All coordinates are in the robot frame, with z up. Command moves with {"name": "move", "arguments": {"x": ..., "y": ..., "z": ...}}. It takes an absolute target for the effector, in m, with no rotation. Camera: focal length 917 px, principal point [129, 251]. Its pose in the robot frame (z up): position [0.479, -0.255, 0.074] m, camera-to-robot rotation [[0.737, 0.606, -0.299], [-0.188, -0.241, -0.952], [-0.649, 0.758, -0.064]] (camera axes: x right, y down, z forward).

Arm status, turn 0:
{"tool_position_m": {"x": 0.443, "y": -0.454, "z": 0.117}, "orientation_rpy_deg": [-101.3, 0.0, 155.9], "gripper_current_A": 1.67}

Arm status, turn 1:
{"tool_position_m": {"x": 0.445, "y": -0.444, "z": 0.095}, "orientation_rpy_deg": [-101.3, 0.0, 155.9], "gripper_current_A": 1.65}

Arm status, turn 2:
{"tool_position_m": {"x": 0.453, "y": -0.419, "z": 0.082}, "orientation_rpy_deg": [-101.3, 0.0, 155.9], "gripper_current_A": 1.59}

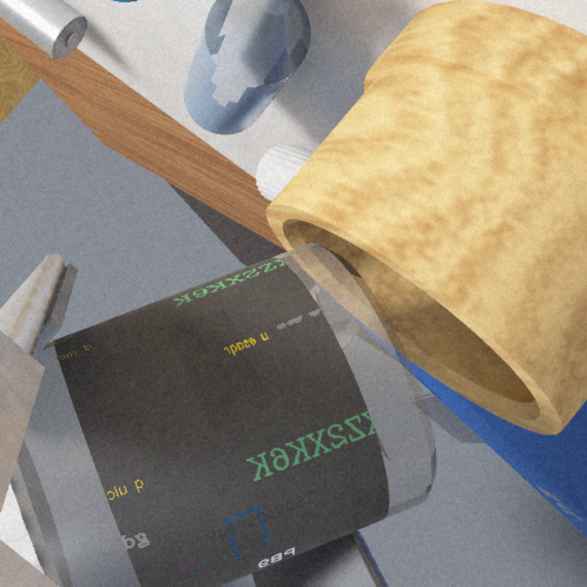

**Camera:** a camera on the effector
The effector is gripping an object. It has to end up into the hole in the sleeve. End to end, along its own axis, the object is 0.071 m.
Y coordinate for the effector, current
-0.419 m

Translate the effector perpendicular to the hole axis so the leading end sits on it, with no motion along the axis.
{"name": "move", "arguments": {"x": 0.452, "y": -0.421, "z": 0.082}}

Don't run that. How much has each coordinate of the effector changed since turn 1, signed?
{"x": 0.008, "y": 0.025, "z": -0.013}
